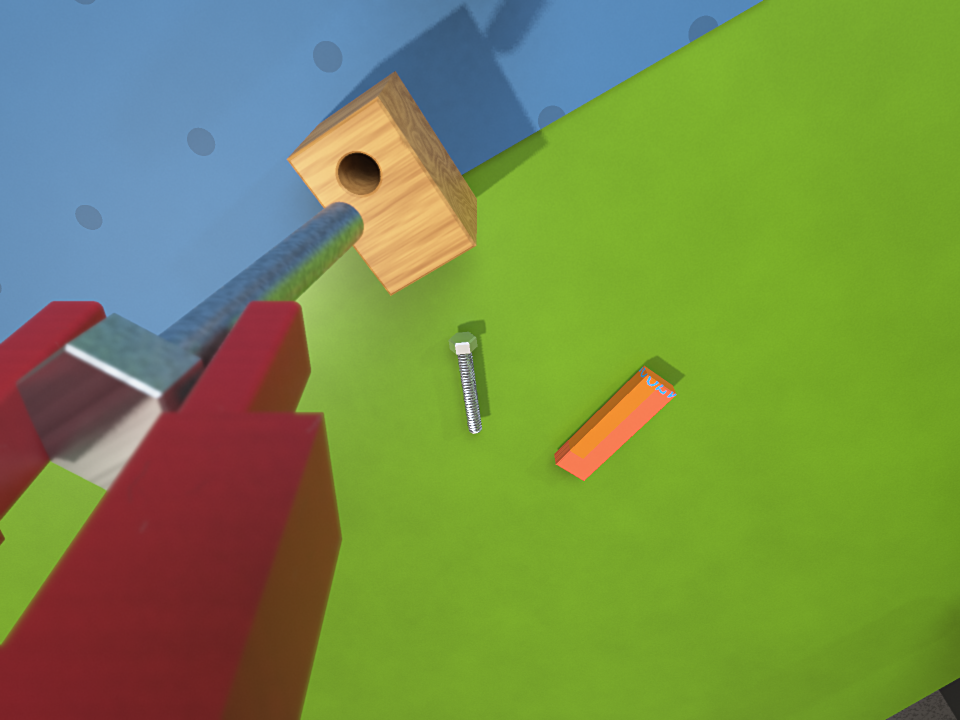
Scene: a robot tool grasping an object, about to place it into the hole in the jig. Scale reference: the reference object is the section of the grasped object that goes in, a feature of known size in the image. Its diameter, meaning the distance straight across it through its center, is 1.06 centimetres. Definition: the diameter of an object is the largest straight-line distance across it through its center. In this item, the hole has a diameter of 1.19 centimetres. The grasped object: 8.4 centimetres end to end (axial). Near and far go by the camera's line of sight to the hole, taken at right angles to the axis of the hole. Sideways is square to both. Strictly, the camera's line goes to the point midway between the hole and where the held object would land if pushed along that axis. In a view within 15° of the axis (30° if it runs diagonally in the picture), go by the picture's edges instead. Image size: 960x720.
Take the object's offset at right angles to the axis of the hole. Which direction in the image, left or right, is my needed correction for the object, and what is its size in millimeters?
Left, 2.0 mm

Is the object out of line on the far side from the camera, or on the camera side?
On the far side from the camera, 1.6 mm.

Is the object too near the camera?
No
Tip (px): (343, 223)
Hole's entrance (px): (359, 174)
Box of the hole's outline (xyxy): [337, 153, 380, 195]
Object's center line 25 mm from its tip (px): (296, 263)
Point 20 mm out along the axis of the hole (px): (346, 197)
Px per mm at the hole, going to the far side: 3.5
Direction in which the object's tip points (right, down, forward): [0.22, -0.50, 0.84]
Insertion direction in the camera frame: [0.00, -0.52, 0.85]
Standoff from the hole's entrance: 32.3 mm
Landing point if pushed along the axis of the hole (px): (363, 183)
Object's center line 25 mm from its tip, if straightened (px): (322, 265)
